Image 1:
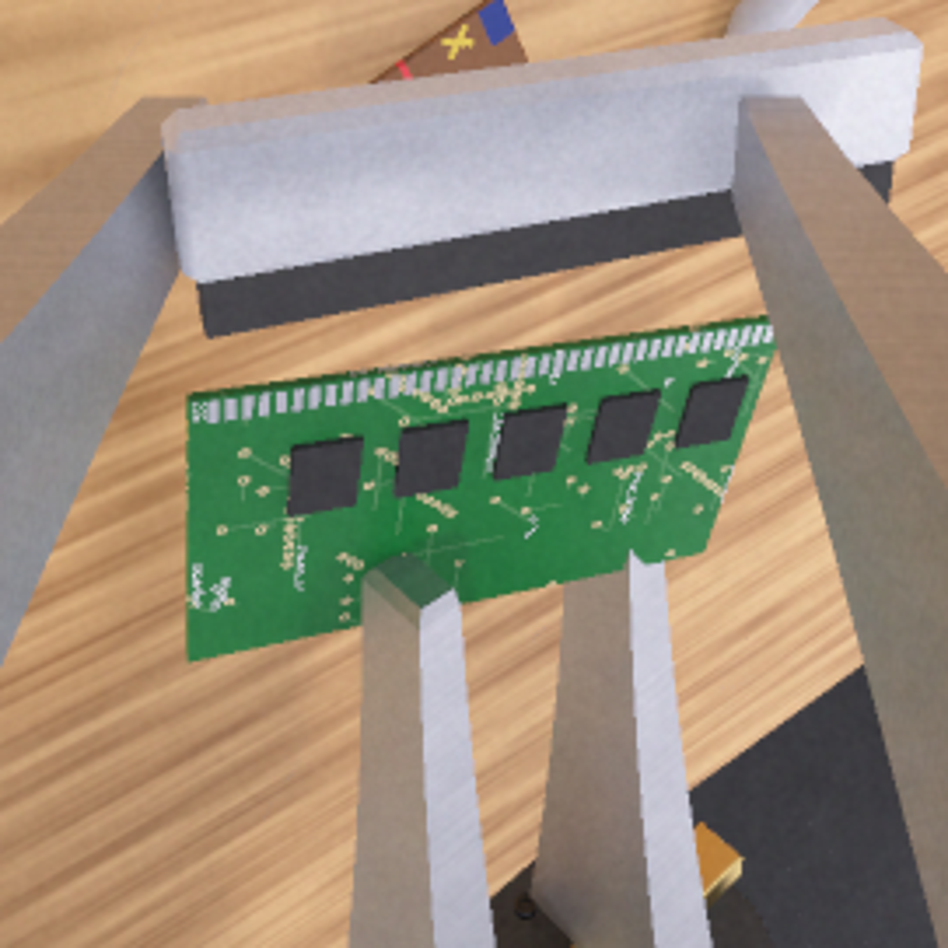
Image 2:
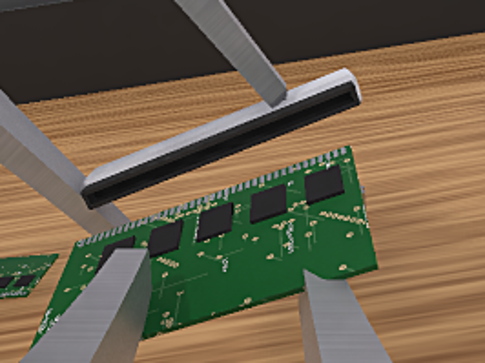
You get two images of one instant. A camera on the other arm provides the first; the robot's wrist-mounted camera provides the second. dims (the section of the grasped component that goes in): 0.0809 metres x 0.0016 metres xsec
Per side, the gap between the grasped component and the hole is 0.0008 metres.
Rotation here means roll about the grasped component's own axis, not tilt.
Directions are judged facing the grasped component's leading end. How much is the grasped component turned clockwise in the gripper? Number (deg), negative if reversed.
22
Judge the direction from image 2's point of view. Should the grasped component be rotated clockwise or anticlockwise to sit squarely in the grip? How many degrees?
Clockwise, 22°
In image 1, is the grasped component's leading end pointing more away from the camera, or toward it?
Toward
